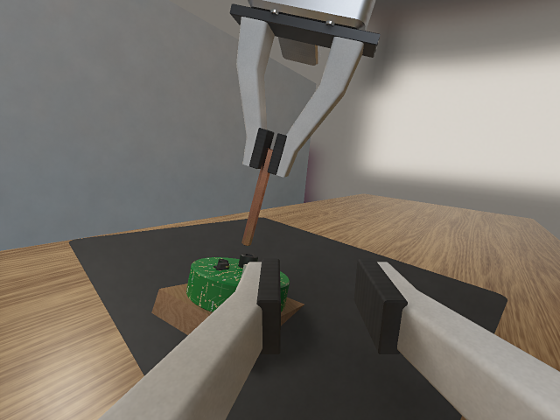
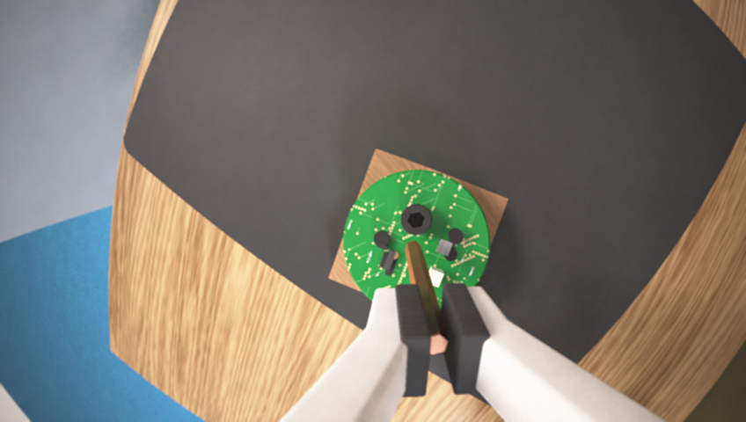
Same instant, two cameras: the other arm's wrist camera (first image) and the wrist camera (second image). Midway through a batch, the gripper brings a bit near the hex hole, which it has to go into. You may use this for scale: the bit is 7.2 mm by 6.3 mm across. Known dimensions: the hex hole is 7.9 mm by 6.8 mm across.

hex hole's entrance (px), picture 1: (249, 255)
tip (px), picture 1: (246, 244)
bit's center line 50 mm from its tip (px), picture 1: (262, 180)
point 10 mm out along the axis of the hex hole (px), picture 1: (251, 242)
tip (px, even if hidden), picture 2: (412, 247)
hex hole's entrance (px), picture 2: (416, 219)
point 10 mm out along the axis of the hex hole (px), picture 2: (415, 221)
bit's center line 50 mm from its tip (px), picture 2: (426, 303)
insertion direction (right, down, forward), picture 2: [0.13, -0.05, 0.99]
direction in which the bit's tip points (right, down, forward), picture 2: [0.01, -0.26, 0.96]
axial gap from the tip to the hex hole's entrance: 10 mm
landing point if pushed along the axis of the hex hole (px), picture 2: (413, 244)
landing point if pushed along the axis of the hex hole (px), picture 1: (243, 257)

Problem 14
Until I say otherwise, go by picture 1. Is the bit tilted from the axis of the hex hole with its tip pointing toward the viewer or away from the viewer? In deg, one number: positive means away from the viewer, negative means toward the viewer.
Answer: +14

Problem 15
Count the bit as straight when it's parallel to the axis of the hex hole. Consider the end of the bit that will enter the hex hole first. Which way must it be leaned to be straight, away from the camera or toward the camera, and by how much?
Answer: Toward the camera, 14°

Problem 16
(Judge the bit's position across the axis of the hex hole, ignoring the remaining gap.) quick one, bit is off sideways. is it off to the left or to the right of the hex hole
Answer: to the left

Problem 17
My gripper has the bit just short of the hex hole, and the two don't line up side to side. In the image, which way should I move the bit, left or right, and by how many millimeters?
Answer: Right, 4 mm

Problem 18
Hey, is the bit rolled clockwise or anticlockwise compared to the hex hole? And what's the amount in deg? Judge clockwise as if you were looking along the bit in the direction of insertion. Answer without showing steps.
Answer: anticlockwise, 7°

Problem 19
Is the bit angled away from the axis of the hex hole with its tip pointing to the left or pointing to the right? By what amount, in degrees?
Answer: left, 3°

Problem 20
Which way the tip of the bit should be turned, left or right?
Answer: It should be turned to the right.

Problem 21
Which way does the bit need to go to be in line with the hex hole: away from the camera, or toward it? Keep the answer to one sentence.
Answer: It needs to go away from the camera.

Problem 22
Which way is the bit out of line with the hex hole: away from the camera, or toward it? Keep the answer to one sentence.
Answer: It is out of line toward the camera.

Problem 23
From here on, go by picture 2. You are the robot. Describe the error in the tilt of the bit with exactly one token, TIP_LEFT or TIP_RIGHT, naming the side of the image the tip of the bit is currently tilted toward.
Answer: TIP_LEFT

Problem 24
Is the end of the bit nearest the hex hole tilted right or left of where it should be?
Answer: left
